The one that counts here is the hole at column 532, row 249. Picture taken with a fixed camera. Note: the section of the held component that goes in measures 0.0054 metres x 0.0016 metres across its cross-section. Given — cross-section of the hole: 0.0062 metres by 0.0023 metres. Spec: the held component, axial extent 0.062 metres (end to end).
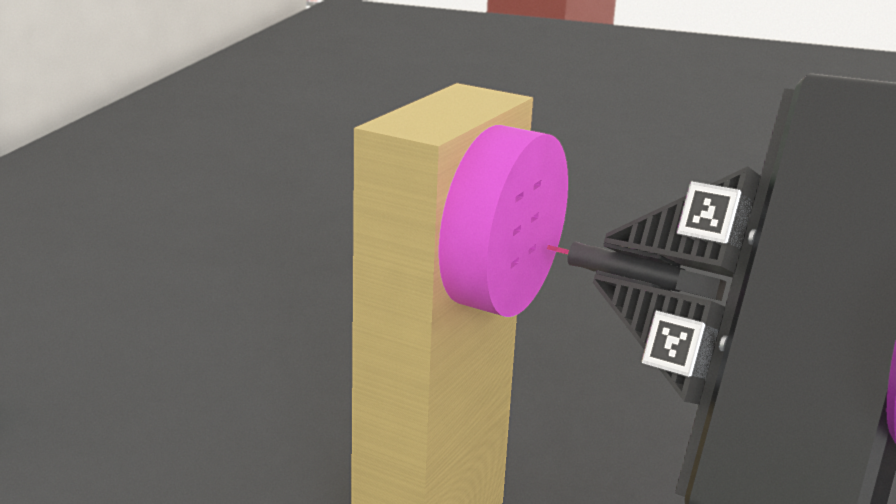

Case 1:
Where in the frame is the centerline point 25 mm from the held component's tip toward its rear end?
[616, 264]
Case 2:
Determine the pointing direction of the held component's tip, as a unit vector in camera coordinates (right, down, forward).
[-0.87, -0.23, 0.43]
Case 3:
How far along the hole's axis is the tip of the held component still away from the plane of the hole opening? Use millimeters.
4.4 mm
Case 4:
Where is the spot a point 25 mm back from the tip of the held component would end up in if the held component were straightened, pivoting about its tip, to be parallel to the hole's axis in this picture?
[616, 264]
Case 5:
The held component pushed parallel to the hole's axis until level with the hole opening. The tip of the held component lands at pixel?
[538, 244]
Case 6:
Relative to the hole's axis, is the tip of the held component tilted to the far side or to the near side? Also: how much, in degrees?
0 degrees
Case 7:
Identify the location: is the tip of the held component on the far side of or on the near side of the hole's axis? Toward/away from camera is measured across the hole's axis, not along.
Far side
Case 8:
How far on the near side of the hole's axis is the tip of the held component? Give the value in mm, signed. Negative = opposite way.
-4.8
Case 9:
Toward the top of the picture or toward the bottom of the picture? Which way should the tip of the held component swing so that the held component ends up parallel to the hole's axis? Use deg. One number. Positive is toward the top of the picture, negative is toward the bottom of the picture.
0
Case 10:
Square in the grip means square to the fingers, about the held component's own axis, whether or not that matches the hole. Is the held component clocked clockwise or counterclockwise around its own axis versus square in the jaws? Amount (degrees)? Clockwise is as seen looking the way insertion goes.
Hard to tell from this view: somewhere between 22 degrees clockwise and 8 degrees counterclockwise. A closer look or another angle would help.
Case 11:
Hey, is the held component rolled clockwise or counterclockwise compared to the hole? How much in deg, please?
Hard to tell from this view: somewhere between 44 degrees clockwise and 14 degrees clockwise. I'd look again from closer, or from another side.
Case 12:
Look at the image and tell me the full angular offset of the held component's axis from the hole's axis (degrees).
0 degrees
